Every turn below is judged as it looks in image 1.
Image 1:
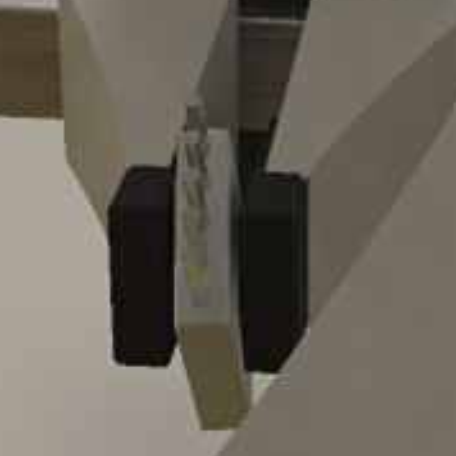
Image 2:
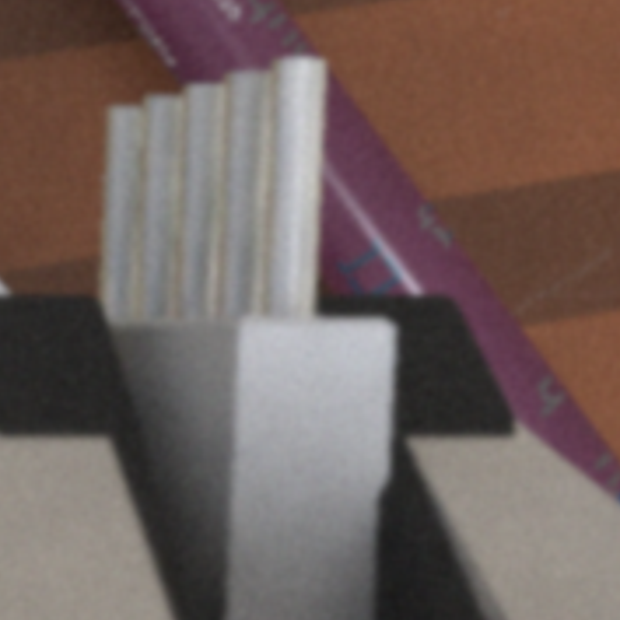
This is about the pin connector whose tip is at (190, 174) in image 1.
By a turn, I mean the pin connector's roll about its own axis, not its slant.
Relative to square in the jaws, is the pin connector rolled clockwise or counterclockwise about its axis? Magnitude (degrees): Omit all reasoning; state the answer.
Counterclockwise, 7.1°

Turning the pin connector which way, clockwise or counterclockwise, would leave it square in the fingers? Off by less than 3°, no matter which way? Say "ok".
Clockwise
